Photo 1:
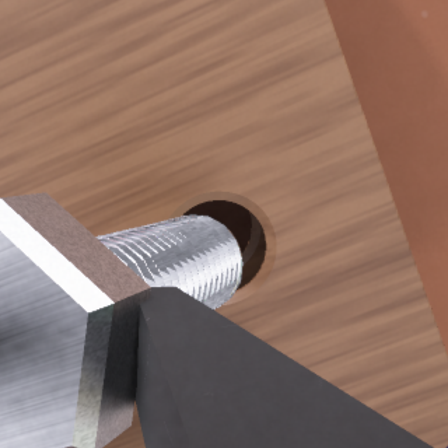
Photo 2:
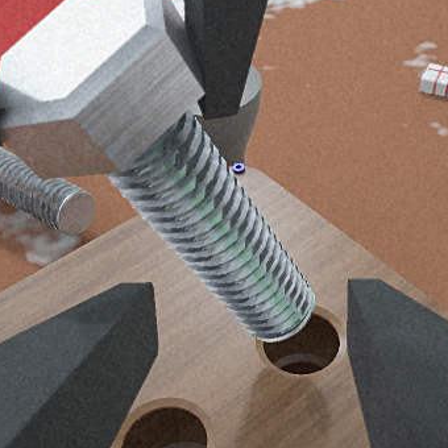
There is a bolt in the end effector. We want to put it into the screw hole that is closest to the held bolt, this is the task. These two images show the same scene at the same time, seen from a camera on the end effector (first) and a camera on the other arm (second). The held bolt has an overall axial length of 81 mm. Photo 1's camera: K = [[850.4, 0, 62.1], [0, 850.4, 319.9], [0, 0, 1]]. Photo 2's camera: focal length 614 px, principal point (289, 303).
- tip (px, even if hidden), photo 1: (196, 263)
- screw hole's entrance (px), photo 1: (217, 249)
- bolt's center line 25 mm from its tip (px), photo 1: (150, 281)
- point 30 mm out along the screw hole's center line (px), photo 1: (230, 281)
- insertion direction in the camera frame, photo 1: [0.09, -0.27, 0.96]
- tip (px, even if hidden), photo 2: (280, 310)
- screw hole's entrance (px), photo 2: (301, 339)
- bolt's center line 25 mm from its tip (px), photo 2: (234, 252)
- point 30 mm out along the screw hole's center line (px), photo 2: (300, 267)
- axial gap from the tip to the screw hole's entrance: 15.3 mm
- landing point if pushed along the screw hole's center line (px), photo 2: (282, 344)
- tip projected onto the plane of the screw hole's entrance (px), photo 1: (192, 248)

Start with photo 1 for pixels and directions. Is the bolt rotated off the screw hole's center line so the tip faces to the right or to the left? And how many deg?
22° right

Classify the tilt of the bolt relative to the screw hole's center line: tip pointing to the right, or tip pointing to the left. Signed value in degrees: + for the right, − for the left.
22

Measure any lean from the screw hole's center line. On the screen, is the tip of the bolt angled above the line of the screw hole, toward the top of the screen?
No

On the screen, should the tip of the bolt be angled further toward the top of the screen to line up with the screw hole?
Yes

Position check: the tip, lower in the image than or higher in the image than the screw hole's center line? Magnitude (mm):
0.2 mm higher

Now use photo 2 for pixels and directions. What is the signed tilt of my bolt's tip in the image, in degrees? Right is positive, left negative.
22°

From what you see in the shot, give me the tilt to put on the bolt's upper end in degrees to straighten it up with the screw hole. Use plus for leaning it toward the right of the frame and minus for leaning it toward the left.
22°
